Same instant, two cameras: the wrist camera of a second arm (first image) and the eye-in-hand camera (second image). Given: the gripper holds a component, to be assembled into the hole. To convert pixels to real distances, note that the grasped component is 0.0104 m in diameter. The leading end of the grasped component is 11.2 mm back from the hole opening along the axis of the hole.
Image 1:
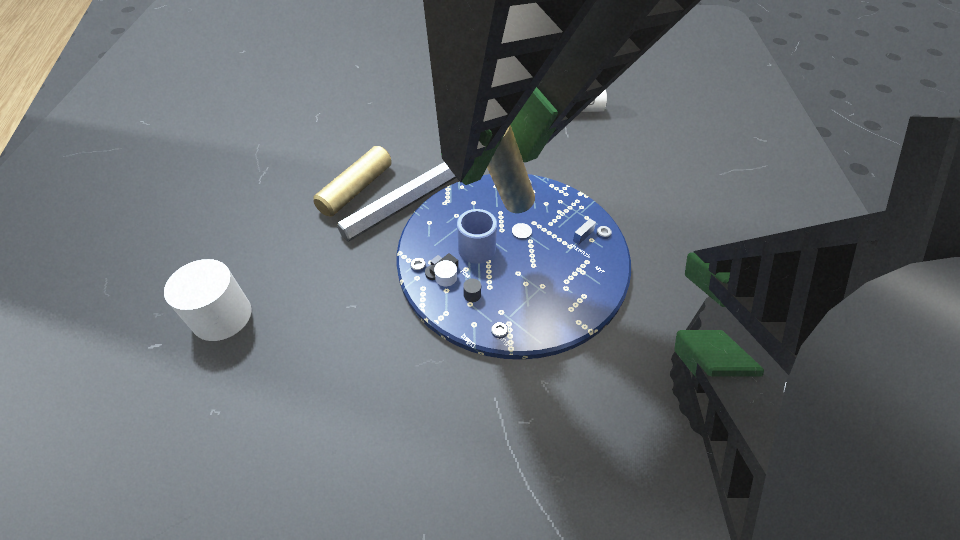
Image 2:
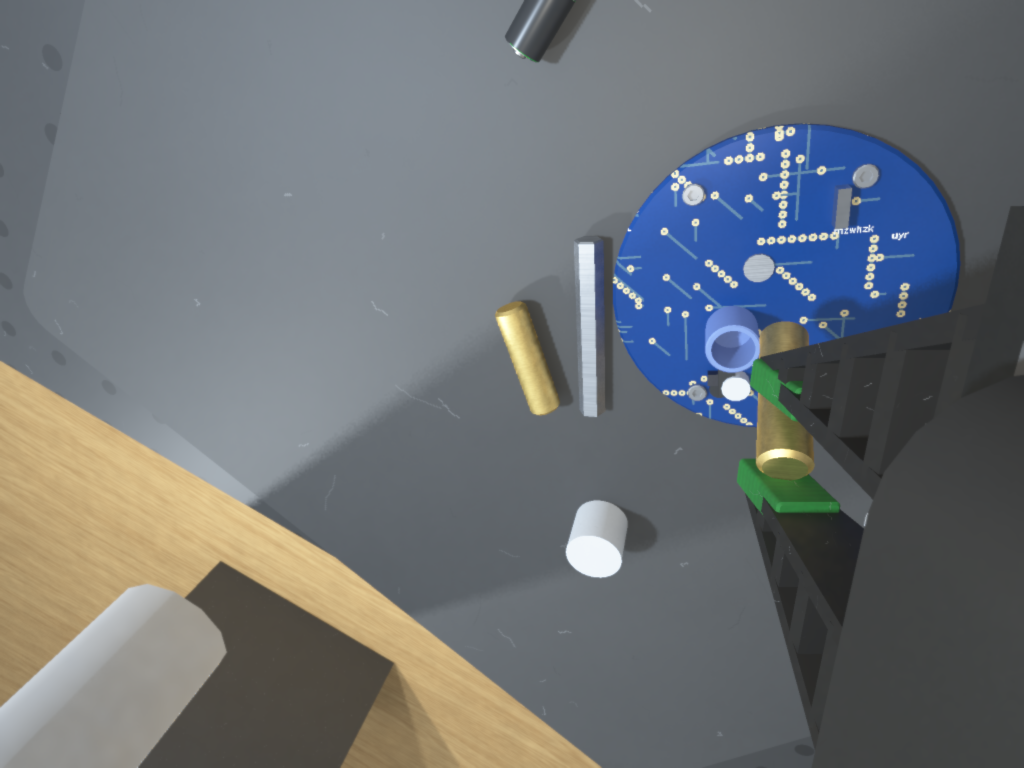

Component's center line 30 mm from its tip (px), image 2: (784,437)
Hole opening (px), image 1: (477,222)
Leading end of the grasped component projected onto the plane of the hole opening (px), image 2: (779,316)
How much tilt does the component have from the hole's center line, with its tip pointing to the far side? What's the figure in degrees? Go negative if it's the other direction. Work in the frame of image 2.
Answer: -20
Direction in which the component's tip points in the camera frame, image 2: [0.28, -0.75, 0.60]
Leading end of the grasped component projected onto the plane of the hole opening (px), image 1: (517,224)
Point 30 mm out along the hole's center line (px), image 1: (477,153)
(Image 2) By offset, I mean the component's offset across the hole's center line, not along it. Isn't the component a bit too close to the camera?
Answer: Yes
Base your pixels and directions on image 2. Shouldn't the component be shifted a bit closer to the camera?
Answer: No
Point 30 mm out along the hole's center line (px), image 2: (737,408)
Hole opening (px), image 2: (733,349)
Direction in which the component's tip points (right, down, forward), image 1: [0.28, 0.41, 0.87]
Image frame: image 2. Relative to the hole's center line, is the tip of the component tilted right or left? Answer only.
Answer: Right
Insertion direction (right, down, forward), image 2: [0.28, -0.48, 0.83]
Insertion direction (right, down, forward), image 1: [-0.01, 0.61, 0.79]
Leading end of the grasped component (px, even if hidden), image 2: (783,334)
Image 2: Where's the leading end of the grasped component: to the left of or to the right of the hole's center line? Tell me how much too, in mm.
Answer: Right, 12.1 mm
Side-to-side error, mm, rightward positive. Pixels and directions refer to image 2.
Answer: 12.1 mm
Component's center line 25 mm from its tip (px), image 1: (501,154)
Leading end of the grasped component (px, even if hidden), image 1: (520,201)
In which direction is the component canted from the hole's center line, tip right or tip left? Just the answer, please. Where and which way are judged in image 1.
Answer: Right
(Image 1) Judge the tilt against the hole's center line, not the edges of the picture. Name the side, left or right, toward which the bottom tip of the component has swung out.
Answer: right
